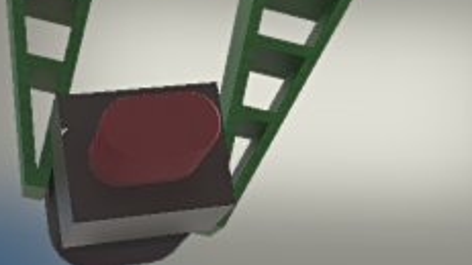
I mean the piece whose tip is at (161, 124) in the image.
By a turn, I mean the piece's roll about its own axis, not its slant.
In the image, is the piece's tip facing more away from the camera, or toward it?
Toward
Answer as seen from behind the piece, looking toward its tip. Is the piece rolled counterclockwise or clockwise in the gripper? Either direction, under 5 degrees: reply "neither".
Clockwise
